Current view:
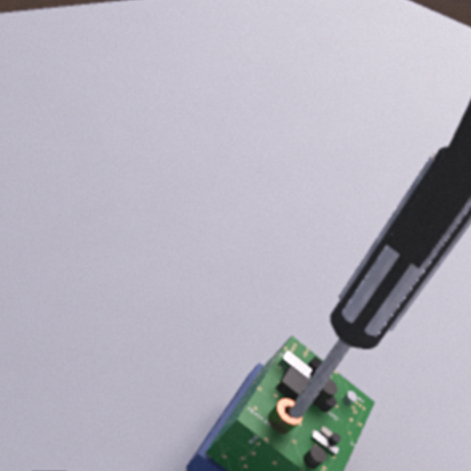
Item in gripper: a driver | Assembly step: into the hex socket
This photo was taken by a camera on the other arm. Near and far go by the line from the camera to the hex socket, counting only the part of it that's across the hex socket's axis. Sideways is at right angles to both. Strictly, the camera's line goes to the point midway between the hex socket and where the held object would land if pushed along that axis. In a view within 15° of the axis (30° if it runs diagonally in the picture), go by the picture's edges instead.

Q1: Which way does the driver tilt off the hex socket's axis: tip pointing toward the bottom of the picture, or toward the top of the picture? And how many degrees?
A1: 8° down

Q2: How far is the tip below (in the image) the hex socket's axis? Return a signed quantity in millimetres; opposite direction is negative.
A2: 1.8

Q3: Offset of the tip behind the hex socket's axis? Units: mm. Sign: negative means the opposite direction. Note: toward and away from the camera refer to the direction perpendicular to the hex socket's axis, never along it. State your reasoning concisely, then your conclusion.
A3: Tip at (294, 414), hex socket at (290, 411)
Gap along the axis ≈ 3.5 mm
Pushed straight in, it lands at (289, 420)
Its miss has a component of 6.7 px toward the viewer
Scale that way ≈ 2.04 px/mm
Offset = 6.7 / 2.04 = 3.3 mm
Answer: -3.3

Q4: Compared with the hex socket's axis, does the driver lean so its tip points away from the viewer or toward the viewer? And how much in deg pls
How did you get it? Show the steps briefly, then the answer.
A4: If it were straight, the driver would be seen about 48° from end-on
It's seen about 47° from end-on
Its back end leans 48 - 47 = 1° toward the viewer, so its tip points away from the viewer
Answer: 1° away

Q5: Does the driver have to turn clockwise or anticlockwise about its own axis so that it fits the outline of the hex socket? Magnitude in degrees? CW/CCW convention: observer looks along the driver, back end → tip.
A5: Unclear from this view: probably between 0° and 40° anticlockwise. I'd look again from closer, or from another side.

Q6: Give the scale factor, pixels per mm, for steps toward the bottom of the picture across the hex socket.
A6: 3.0

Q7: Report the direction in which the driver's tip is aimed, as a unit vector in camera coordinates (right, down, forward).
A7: [-0.46, 0.63, 0.62]

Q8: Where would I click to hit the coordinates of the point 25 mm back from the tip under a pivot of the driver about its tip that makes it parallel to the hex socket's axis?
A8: (337, 372)
